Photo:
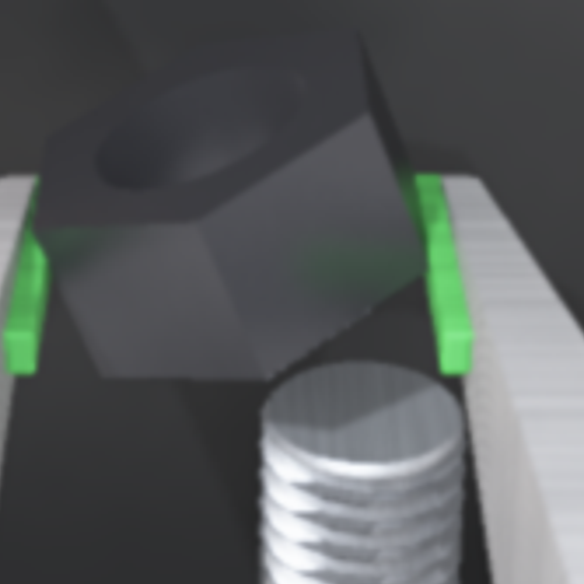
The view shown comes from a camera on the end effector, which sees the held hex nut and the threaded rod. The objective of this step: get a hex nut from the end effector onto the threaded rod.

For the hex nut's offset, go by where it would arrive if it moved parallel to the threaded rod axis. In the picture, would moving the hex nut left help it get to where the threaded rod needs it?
No
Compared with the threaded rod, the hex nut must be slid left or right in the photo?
Right
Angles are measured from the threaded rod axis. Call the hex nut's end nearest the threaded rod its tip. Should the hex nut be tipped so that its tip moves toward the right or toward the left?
Its tip should move toward the left.
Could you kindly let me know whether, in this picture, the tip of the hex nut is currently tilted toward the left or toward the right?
The tip is tilted toward the right.
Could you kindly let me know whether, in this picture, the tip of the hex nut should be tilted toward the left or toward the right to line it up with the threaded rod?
The tip should be tilted toward the left.
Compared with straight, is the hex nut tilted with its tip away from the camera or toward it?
It's tilted with its tip away from the camera.
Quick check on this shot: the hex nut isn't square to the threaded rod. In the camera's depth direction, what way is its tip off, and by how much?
Away from the camera, 2°
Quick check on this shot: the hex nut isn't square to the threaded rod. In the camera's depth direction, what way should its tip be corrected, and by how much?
Toward the camera, 2°
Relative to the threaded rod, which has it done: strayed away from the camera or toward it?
away
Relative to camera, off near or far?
Far
